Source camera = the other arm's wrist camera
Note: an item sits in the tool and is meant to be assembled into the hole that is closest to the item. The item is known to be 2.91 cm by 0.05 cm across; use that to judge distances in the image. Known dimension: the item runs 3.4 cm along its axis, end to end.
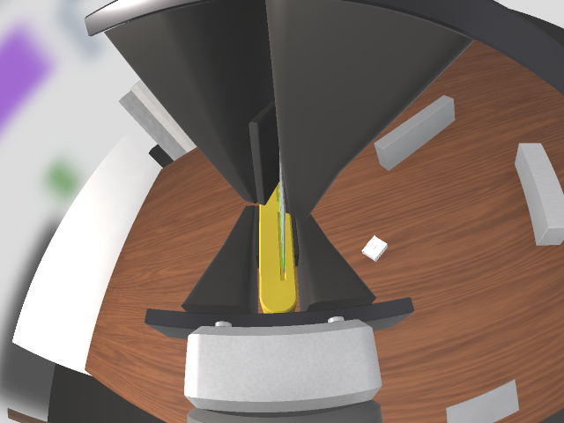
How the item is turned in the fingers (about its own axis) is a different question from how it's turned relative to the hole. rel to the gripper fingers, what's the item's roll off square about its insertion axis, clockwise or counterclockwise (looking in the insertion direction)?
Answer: counterclockwise
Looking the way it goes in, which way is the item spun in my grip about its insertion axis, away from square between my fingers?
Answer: Counterclockwise
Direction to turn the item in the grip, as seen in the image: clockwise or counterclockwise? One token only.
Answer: clockwise
